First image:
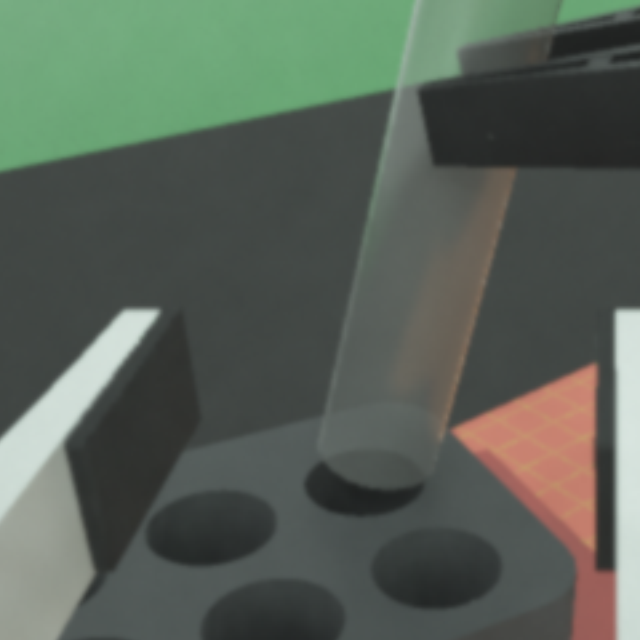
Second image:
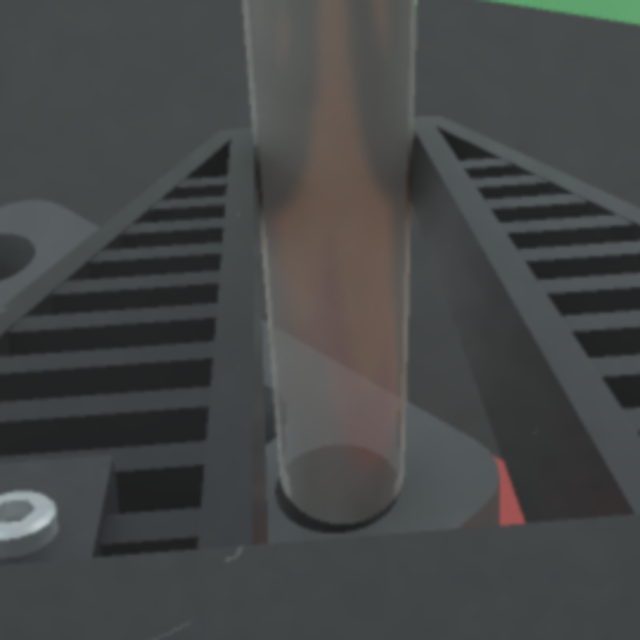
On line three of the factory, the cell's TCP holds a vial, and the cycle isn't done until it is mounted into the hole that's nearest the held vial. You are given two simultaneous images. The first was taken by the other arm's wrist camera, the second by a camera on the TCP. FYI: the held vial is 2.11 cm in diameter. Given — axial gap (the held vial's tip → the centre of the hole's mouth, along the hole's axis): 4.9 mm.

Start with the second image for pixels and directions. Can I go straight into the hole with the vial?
Not yet. Tilt the vial's tail end 12° further from the camera, pivoting on its tip. Move the vial 1 mm to the left and 2 mm further from the camera. Then push it straight in.
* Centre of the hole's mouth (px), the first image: (365, 481)
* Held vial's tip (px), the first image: (375, 457)
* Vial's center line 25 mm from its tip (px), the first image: (405, 340)
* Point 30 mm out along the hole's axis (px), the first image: (361, 336)
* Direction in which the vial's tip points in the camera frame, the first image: [-0.29, 0.85, 0.45]
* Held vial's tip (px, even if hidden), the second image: (342, 472)
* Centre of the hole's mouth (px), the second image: (337, 487)
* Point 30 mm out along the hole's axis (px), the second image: (325, 348)
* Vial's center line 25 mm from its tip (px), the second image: (339, 378)
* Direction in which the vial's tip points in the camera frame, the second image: [0.02, 0.76, 0.65]
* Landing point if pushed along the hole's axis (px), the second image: (343, 493)
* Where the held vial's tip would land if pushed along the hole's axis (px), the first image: (376, 479)
